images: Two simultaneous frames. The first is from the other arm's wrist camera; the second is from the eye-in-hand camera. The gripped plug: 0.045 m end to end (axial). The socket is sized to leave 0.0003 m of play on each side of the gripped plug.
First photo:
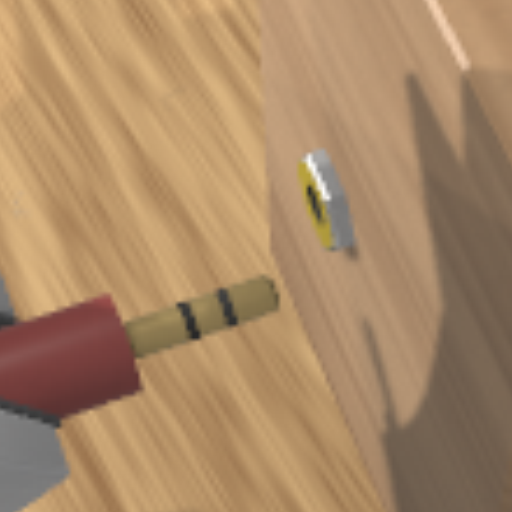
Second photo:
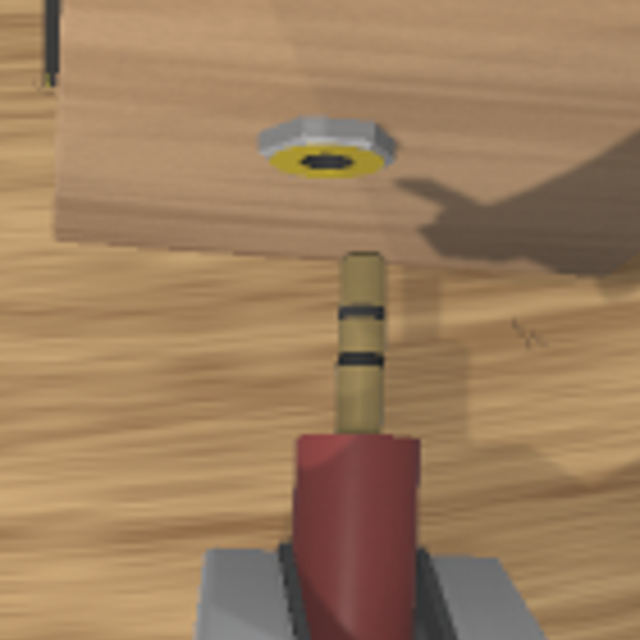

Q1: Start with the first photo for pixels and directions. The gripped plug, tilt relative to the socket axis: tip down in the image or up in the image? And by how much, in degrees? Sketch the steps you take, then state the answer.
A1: Tip at (275, 291)
20 mm back along its center line: (61, 364)
If it were straight, that would be at (60, 361)
The difference has a component of 2.9 px down in the image
At about 11.48 px/mm, that's 2.9 / 11.48 = 0.3 mm
Its back end leans asin(0.3 / 20) = 1° that way, so its tip points up in the image
Answer: up, 1°
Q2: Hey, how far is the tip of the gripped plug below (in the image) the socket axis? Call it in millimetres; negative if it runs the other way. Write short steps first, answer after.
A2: Tip at (275, 291), socket at (315, 204)
Gap along the axis ≈ 5.3 mm
Pushed straight in, it lands at (331, 272)
Its miss has a component of 69.5 px down in the image
Scale that way ≈ 11.32 px/mm
Offset = 69.5 / 11.32 = 6.1 mm
Answer: 6.1
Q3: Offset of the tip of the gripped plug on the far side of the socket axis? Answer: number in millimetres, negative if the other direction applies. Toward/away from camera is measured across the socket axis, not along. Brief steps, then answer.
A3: The first photo: tip at (275, 291), socket at (315, 204)
The second photo: tip at (364, 253), socket at (327, 161)
Let g be the gap along the axis, d the offset away from the first photo's camera, and s the offset downward in the first photo
s ≈ 6.1 mm
In the first photo it looks 5.7 mm out along the axis: 0.98 g + 0.19 d = 5.7
In the second photo it looks 3.0 mm across the axis (right is positive): -0.64 d + 0.77 s = 3.0
Solving: g = 5.3 mm, d = 2.7 mm
Answer: 2.7
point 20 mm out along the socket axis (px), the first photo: (98, 274)
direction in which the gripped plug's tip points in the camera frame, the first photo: [0.93, -0.31, 0.22]
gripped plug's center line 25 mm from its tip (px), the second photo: (352, 589)
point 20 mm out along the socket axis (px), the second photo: (318, 437)
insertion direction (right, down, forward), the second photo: [0.06, -0.93, 0.36]
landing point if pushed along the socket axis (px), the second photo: (365, 185)
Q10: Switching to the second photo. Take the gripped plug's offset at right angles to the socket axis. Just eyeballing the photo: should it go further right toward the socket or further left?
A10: It should go further left.
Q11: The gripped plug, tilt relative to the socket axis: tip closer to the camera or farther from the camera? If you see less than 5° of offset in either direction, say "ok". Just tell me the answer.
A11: ok
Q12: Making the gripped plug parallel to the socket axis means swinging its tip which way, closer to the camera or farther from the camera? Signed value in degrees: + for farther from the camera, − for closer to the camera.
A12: 1
